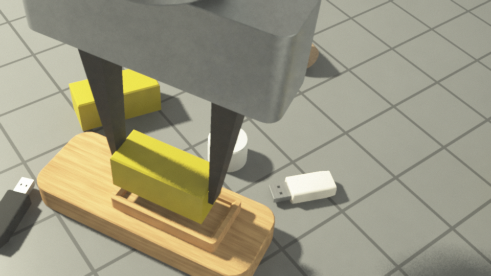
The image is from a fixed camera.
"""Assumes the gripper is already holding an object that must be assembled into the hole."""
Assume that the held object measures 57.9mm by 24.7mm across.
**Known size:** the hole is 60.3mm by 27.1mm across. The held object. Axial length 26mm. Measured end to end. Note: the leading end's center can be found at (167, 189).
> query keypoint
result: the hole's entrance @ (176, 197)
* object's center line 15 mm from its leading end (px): (167, 173)
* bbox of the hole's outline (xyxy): [119, 163, 232, 235]
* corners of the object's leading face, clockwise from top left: (136, 158), (218, 194), (200, 223), (115, 184)
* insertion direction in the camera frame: [-0.06, 0.68, 0.73]
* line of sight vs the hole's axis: 37 degrees
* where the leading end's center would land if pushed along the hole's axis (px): (167, 194)
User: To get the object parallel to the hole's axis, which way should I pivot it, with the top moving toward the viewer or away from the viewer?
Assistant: away
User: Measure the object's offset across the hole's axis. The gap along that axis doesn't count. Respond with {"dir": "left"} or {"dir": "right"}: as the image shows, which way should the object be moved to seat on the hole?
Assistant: {"dir": "right"}
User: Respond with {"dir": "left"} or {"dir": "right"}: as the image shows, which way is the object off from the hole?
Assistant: {"dir": "left"}
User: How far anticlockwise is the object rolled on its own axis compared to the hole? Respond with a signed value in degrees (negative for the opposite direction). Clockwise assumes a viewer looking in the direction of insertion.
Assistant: 1
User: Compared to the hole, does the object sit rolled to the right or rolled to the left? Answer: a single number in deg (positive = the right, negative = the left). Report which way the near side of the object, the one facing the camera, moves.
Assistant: 1
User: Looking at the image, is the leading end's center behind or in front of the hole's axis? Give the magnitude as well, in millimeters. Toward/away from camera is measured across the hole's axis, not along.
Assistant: behind, 3 mm
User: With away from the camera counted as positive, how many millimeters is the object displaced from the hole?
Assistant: 3 mm
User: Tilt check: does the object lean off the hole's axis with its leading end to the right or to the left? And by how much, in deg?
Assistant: left, 1 degree
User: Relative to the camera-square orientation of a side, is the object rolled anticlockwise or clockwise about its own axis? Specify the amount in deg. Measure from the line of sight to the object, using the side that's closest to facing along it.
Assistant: clockwise, 31 degrees
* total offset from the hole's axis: 6 mm
